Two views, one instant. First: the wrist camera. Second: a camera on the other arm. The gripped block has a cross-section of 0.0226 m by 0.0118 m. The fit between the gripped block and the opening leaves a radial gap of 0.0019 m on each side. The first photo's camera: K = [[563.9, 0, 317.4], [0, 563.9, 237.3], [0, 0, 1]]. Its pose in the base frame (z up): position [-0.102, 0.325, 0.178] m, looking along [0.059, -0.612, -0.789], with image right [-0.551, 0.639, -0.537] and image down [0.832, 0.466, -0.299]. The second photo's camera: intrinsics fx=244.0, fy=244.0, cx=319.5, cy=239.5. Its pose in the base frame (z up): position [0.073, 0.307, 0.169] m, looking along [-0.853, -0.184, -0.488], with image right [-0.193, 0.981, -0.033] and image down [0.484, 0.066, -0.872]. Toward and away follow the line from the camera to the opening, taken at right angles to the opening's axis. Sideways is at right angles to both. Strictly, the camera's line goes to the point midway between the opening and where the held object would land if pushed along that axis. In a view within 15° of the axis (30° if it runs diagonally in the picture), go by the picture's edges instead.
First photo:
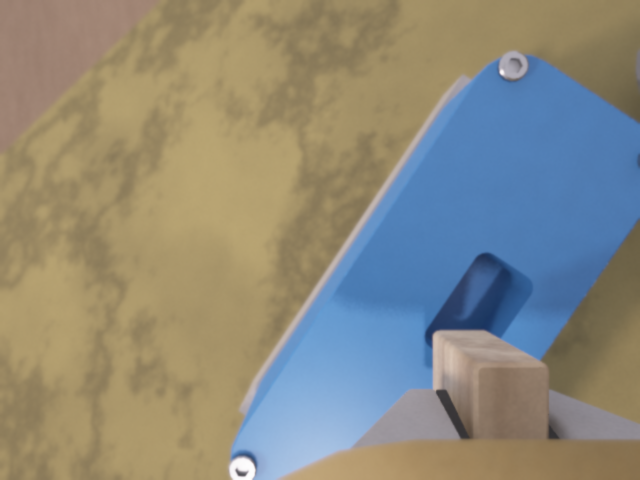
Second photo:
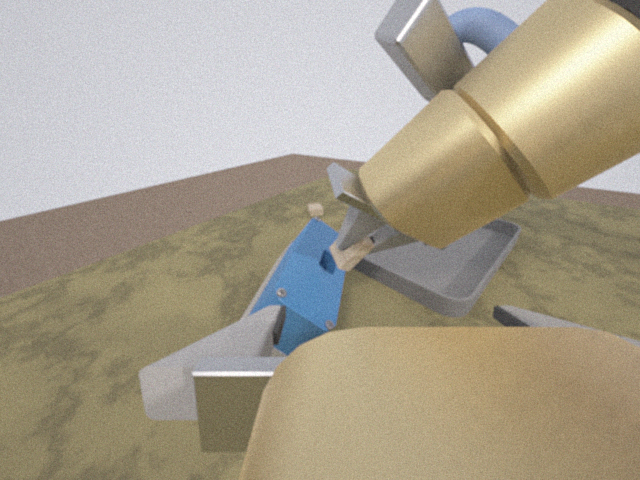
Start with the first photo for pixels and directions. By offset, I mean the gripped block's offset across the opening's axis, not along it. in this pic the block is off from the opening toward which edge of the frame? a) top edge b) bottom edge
b
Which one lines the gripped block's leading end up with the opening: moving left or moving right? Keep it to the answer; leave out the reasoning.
Right
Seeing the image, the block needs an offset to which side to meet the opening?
The right
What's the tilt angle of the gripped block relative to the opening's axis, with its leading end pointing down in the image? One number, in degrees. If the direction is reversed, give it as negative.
2
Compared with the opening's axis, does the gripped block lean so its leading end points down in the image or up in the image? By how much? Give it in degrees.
Down, 2°
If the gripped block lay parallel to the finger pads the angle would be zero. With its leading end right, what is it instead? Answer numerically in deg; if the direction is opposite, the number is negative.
-1
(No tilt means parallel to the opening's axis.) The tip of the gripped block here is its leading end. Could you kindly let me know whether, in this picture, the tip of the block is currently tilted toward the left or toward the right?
The tip is tilted toward the left.
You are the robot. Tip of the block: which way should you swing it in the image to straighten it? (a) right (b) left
a
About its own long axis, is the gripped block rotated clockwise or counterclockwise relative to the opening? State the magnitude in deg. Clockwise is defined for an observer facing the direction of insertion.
Counterclockwise, 33°
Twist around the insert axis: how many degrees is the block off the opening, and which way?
33°, counterclockwise
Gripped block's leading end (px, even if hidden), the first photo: (460, 384)
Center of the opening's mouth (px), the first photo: (478, 312)
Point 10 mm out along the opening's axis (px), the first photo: (490, 320)
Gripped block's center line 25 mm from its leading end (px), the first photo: (502, 426)
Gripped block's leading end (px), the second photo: (338, 259)
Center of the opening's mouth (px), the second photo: (328, 261)
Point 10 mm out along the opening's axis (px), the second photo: (335, 254)
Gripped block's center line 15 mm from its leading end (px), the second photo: (350, 247)
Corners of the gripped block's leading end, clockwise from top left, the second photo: (329, 248), (338, 251), (347, 271), (338, 268)
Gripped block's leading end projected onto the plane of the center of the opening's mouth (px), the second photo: (326, 271)
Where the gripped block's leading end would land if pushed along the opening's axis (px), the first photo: (445, 363)
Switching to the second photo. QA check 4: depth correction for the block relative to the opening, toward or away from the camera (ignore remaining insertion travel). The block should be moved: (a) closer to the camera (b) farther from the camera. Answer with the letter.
b
